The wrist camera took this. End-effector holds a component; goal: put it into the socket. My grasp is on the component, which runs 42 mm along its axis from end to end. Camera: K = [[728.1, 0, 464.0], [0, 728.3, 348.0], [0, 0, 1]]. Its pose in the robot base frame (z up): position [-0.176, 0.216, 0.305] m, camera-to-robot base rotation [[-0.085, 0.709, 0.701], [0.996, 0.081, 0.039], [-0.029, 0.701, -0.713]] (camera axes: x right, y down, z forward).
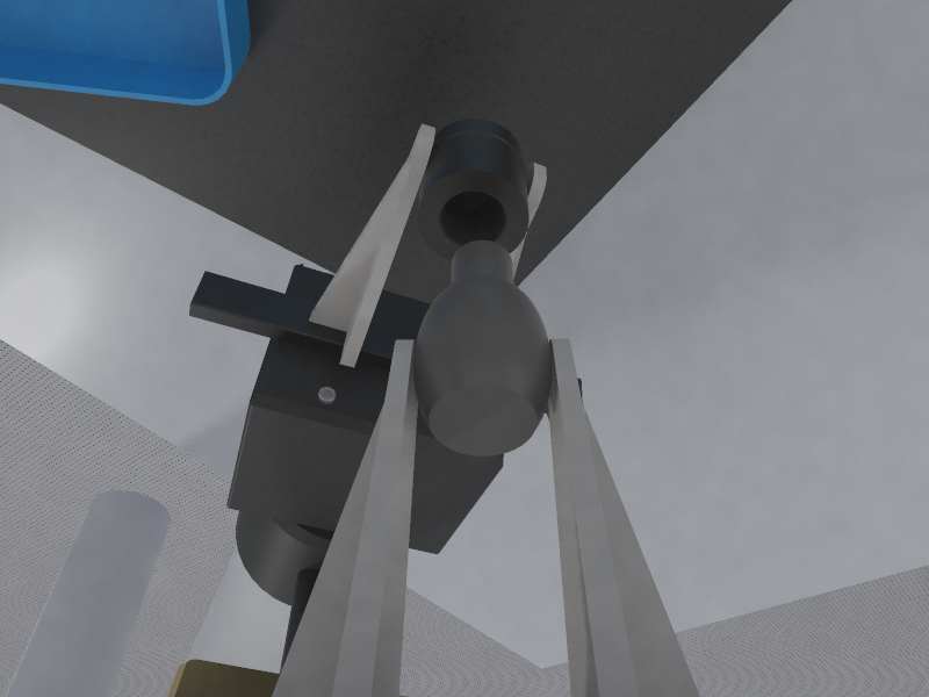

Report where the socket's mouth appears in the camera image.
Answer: (473, 220)

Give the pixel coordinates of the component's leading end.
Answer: (481, 264)

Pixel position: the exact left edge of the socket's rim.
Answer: (440, 220)

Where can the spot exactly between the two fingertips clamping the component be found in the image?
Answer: (482, 353)

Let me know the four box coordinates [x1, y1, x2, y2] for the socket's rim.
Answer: [441, 192, 505, 246]

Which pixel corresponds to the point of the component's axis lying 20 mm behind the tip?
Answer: (482, 330)

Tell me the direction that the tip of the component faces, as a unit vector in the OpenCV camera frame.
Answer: [0.01, -0.69, 0.73]

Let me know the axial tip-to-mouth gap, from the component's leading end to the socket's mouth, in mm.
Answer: 13.5 mm

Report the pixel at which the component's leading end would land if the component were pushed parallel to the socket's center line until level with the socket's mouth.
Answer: (481, 226)

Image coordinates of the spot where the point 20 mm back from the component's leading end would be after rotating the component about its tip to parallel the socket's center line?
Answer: (481, 330)

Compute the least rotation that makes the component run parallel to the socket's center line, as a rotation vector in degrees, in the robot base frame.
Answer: [0, 0, 0]

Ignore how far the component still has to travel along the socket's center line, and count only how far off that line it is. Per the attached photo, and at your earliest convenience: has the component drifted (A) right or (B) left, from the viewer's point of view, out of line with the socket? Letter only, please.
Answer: A

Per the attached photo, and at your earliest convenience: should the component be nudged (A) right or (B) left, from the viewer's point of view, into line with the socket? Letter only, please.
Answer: B

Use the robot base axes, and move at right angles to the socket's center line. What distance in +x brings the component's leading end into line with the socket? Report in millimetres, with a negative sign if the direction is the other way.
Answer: -1.3

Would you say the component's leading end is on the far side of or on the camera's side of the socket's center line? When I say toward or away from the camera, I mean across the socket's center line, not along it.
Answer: Far side

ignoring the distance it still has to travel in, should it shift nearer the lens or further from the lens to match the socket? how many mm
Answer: nearer the lens, 1.5 mm

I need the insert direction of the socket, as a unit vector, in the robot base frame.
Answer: [0.02, -0.01, -1.00]

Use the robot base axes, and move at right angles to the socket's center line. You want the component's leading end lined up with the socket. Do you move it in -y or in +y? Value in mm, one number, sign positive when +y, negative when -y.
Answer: -2.1

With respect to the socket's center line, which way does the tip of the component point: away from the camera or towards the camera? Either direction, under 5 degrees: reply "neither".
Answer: neither
